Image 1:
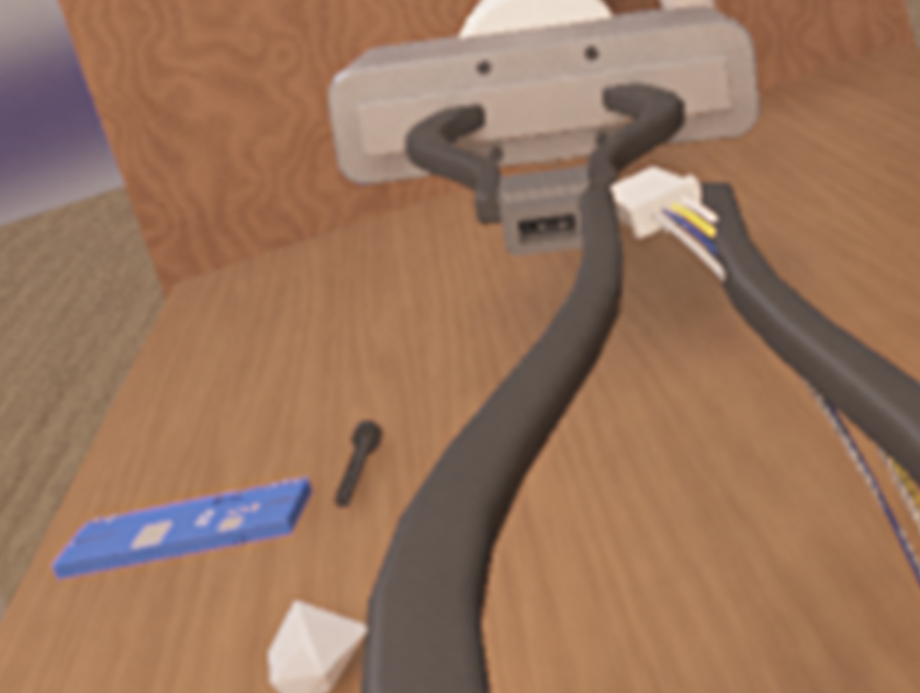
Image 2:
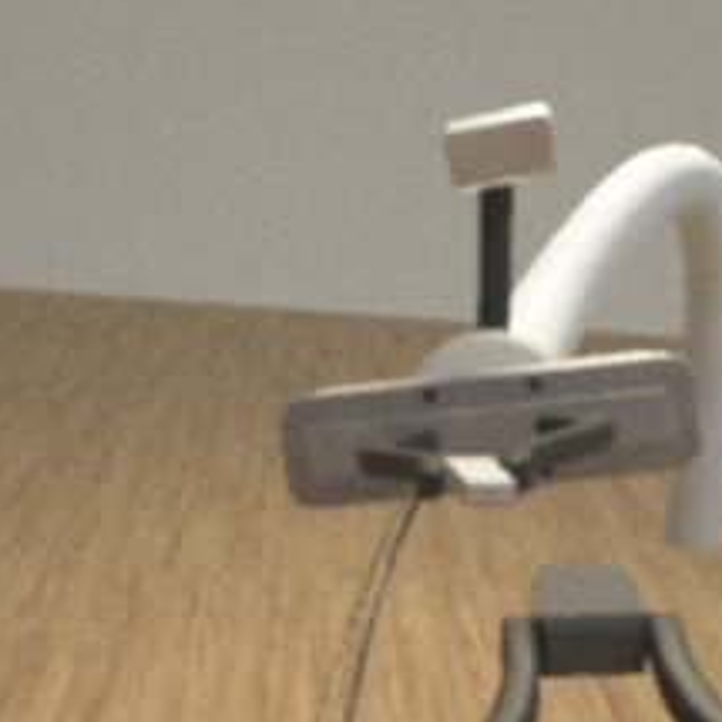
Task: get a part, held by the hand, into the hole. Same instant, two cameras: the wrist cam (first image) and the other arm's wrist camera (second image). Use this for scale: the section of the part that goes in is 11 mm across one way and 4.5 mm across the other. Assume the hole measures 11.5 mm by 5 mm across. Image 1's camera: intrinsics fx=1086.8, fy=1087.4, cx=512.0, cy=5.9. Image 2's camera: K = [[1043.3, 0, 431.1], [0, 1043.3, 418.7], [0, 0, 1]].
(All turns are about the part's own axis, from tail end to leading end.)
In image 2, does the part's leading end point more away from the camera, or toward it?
Toward

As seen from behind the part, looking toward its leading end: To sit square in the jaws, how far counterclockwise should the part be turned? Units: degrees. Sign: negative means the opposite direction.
-16

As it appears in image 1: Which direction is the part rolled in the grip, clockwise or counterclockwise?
Counterclockwise

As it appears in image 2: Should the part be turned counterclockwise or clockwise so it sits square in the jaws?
Counterclockwise

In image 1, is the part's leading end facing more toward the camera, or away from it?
Away
